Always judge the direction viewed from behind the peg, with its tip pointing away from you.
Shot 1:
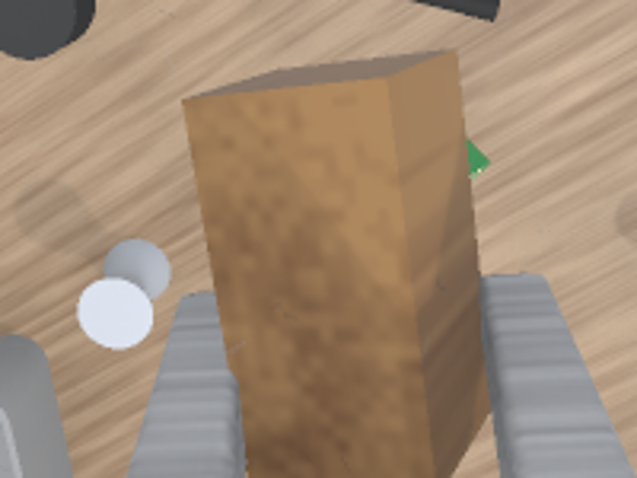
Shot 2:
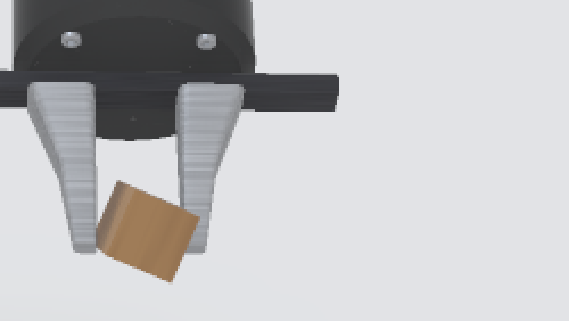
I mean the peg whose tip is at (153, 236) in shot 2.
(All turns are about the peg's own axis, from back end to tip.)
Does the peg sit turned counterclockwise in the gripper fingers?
yes
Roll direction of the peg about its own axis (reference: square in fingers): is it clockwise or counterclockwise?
counterclockwise
